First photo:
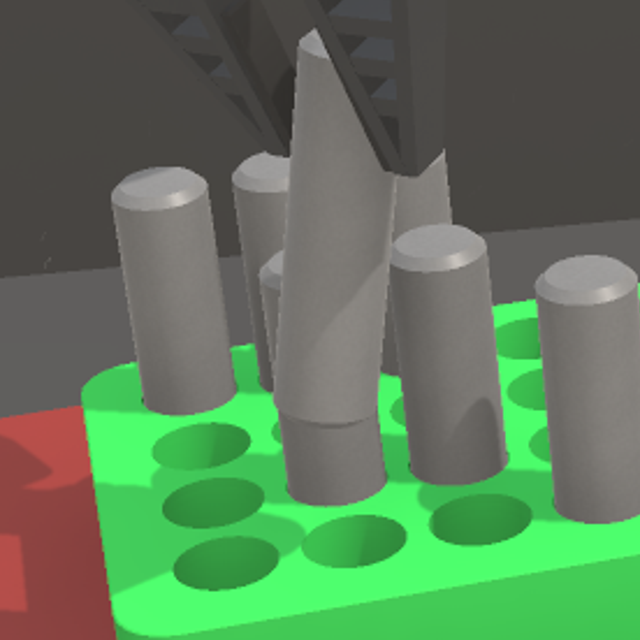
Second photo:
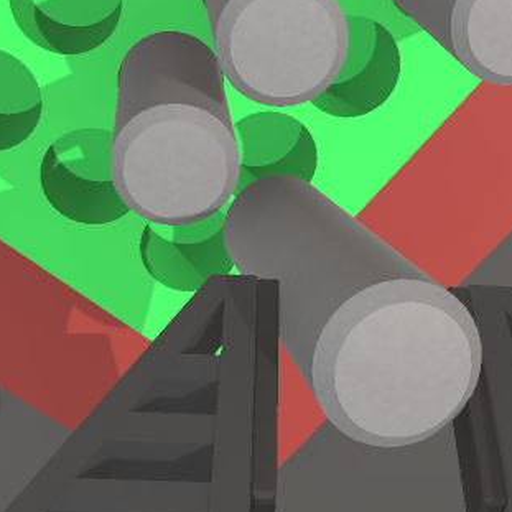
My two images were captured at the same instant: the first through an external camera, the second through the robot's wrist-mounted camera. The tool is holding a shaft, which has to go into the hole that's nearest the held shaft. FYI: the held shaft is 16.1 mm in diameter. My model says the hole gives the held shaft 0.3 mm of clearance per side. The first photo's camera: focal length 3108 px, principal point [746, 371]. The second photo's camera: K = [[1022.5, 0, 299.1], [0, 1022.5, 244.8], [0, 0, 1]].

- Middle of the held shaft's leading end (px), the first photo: [324, 412]
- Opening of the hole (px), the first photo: [354, 541]
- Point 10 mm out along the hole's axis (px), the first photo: [347, 486]
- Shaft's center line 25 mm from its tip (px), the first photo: [336, 260]
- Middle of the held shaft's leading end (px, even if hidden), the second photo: [276, 227]
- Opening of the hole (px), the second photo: [267, 159]
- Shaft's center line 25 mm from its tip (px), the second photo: [315, 271]
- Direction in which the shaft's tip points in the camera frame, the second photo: [-0.21, -0.23, 0.95]
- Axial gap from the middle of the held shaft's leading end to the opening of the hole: 23.7 mm
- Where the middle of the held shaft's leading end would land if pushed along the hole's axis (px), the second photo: [261, 171]
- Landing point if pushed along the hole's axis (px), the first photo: [341, 545]

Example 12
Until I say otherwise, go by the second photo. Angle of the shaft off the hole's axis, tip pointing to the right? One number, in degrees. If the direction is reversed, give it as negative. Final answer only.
-7

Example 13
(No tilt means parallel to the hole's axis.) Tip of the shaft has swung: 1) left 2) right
1

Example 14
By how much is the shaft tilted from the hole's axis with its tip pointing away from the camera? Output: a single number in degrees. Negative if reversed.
+9

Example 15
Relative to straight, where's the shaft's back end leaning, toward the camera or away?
It's leaning toward the camera.

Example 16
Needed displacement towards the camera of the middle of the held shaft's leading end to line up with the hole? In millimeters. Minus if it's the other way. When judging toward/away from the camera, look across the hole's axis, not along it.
+1.7

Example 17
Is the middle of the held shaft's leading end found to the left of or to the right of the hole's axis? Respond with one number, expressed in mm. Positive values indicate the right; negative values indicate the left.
-1.5

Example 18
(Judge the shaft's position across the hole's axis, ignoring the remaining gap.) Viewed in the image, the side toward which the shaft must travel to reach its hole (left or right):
Right

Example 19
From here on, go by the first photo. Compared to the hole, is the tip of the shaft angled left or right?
Left.

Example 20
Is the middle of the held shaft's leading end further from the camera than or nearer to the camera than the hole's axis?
Nearer
